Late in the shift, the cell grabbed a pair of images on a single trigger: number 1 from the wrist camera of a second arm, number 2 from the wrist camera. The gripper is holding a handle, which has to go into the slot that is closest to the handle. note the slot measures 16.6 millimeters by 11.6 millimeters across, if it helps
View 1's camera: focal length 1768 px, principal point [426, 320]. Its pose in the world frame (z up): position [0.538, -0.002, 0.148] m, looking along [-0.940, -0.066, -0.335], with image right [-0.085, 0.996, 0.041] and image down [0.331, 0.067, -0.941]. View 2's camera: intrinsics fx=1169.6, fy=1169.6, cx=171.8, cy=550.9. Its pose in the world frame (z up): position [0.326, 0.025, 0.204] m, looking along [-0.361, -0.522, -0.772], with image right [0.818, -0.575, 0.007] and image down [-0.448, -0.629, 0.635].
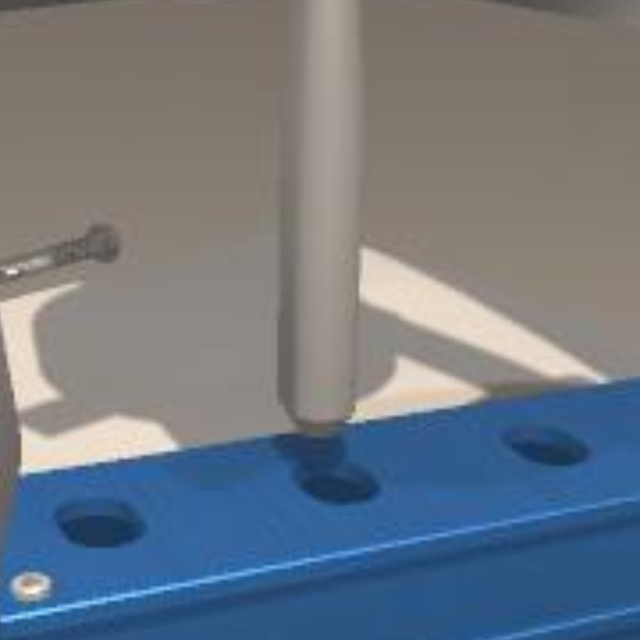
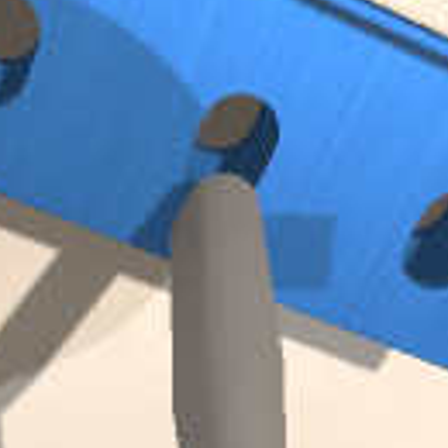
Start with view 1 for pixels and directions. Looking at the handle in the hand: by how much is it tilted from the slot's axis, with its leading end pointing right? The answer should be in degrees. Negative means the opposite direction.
0

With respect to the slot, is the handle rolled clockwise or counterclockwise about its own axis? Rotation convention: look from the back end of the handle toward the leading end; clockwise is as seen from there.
clockwise

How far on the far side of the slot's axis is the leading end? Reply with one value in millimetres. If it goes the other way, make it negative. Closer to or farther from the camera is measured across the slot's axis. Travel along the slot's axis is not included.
+6.8

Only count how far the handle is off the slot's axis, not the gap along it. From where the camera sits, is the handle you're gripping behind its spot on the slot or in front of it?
Behind
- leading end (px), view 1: [315, 425]
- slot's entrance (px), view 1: [335, 480]
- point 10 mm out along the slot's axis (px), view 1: [337, 419]
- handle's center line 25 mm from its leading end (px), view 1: [319, 270]
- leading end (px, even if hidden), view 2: [213, 212]
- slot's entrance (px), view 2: [232, 149]
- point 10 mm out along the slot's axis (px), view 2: [235, 176]
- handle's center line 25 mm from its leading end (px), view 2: [219, 291]
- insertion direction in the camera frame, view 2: [-0.01, -0.64, 0.77]
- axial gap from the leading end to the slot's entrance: 6.0 mm
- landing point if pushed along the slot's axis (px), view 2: [211, 195]
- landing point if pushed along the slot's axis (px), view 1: [315, 461]

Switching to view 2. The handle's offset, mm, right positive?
-3.7 mm
